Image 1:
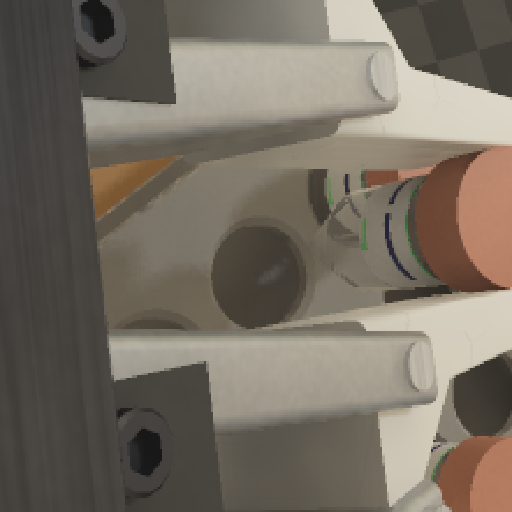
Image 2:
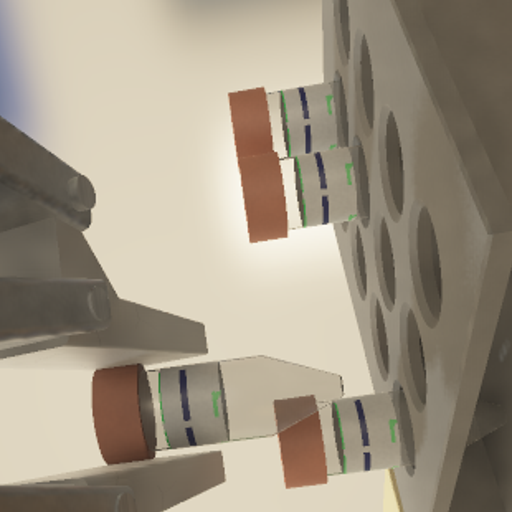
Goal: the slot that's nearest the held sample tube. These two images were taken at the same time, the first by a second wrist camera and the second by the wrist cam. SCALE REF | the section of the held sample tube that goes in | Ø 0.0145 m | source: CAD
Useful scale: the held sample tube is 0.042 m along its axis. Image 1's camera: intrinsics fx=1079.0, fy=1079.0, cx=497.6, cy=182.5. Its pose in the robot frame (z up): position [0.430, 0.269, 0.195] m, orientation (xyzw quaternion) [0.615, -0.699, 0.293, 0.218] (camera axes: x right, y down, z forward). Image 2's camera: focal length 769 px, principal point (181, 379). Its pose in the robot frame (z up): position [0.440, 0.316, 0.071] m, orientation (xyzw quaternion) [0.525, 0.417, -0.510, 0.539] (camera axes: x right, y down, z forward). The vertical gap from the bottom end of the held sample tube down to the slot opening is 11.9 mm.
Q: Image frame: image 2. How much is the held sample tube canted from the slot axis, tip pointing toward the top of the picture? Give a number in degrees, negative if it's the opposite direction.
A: 0
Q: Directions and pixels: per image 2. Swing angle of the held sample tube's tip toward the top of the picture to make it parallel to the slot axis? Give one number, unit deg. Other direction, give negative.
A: 0
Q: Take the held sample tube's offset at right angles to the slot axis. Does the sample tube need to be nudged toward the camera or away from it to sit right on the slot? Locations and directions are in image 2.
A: Toward it
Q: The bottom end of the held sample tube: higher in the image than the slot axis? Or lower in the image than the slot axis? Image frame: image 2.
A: lower
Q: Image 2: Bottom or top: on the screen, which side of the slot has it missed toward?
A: bottom
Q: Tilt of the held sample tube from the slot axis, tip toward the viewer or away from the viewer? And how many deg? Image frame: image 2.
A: 0°
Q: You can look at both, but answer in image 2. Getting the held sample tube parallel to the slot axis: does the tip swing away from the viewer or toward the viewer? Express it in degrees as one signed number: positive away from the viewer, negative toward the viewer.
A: 0
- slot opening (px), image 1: (263, 276)
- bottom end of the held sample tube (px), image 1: (319, 248)
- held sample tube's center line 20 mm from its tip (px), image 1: (400, 235)
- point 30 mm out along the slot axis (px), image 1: (376, 259)
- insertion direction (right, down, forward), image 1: [-0.66, 0.14, 0.73]
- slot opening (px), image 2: (412, 357)
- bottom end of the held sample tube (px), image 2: (342, 385)
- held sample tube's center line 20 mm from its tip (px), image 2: (228, 400)
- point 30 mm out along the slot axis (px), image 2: (235, 382)
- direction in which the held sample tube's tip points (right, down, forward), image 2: [0.99, -0.13, -0.11]
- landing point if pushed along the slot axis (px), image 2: (411, 376)
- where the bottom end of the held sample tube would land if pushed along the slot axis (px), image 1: (278, 255)
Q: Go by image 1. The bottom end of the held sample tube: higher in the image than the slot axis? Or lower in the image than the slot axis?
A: higher
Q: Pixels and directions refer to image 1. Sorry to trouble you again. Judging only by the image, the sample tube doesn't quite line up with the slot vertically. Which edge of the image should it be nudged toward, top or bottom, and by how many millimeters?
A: Bottom, 2.9 mm
